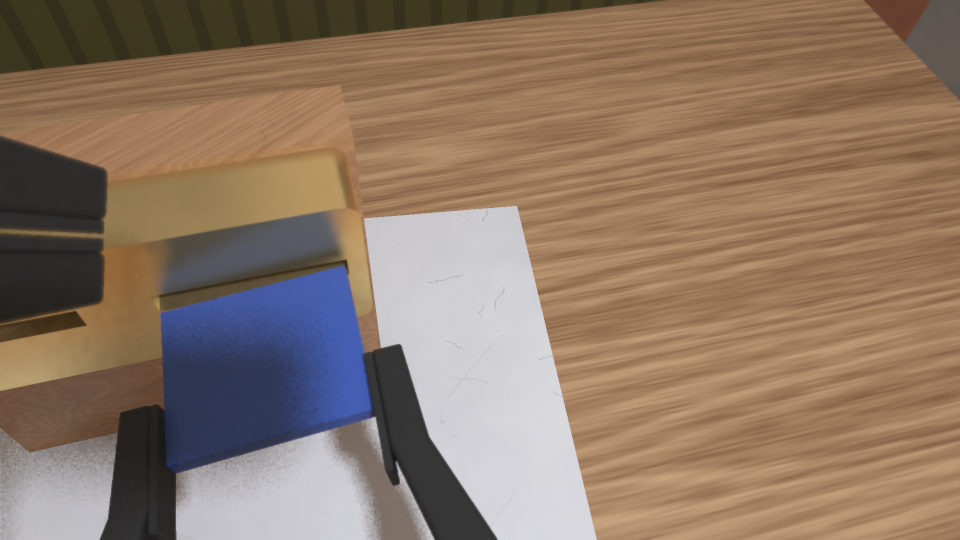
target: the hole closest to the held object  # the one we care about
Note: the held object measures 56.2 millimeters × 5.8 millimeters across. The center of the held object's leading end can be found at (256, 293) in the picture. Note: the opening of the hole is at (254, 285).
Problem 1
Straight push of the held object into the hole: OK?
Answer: No. Roll the held object 6 degrees clockwise, as seen from its back end. Then guide it straight in.

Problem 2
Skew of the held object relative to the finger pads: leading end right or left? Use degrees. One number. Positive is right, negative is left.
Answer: -2

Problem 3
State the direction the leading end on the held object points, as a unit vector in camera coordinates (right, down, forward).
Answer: [-0.28, -0.79, 0.54]

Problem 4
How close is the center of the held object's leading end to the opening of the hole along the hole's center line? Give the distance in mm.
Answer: 3.5 mm

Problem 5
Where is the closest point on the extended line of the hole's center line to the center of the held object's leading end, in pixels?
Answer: (255, 294)

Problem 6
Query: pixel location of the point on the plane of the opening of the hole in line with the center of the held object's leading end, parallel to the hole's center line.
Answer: (255, 284)
